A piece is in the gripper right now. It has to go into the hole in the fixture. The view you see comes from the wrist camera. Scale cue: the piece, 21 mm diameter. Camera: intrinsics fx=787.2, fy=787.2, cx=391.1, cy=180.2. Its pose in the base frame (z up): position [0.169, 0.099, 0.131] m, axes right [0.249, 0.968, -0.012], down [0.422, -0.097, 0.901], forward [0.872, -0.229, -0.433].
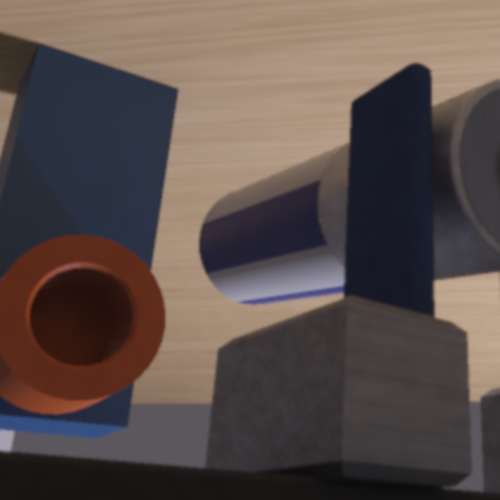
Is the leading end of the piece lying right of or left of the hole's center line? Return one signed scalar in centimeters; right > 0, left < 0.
+1.23
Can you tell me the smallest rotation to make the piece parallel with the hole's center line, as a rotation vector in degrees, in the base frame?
[-8, -7, 0]
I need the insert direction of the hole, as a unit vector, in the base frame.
[0.65, -0.76, 0.00]
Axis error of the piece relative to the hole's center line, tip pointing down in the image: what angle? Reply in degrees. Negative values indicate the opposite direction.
-10
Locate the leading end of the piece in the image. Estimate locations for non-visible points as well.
(253, 246)
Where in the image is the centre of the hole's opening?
(84, 315)
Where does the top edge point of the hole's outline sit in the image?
(92, 267)
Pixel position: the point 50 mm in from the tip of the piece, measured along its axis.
(418, 200)
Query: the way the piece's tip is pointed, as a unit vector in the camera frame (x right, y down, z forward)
[-0.57, 0.18, 0.80]
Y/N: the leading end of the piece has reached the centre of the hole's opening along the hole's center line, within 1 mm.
no
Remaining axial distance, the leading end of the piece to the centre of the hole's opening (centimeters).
6.39 cm
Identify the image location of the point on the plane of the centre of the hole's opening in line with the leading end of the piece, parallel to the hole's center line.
(136, 322)
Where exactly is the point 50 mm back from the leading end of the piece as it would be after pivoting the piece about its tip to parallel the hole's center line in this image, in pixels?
(419, 138)
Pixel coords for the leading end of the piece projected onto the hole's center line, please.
(188, 232)
